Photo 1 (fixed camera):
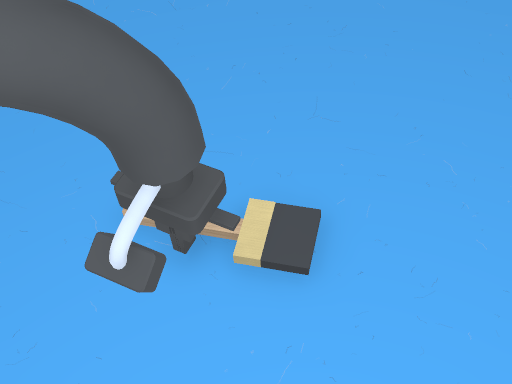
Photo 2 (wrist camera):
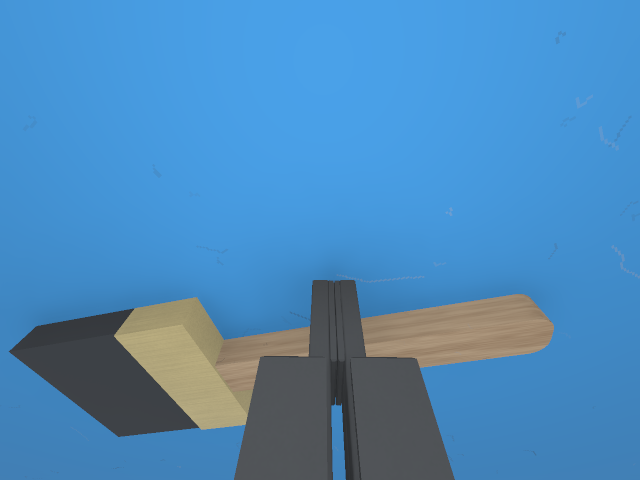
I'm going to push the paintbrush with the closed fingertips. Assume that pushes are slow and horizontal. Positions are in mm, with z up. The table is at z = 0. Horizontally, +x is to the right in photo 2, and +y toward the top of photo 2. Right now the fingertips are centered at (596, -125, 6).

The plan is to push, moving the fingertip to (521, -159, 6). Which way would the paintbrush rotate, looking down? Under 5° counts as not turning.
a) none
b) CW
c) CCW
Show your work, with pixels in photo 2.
The push goes from (333, 302) to (148, 362).
In photo 2, it goes mostly left.
The center of mass is at (223, 367).
The push's line passes above the center of mass.
Pushing left, above the center of mass, turns it counterclockwise.
Answer: c

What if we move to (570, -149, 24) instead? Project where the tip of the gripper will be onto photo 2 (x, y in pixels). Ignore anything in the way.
(256, 392)

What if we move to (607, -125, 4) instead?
(364, 298)

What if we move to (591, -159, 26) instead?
(318, 413)

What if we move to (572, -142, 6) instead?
(268, 335)
